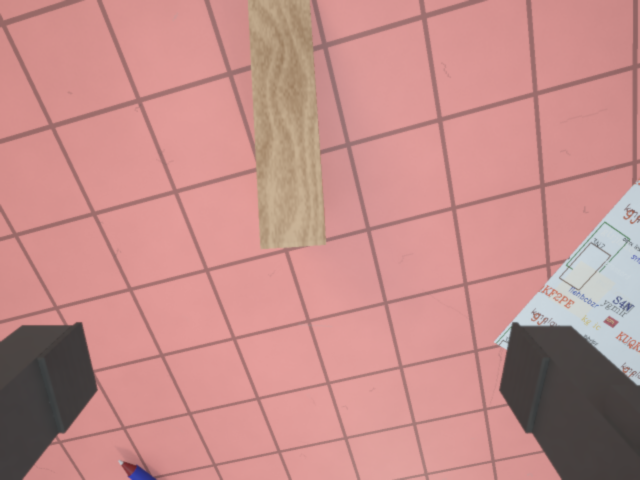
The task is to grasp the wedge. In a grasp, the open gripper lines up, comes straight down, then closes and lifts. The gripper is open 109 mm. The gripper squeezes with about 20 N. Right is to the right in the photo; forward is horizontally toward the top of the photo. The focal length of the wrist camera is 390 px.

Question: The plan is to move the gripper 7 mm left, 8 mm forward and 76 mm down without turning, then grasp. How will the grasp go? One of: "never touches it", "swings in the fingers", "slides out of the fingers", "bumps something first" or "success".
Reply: success
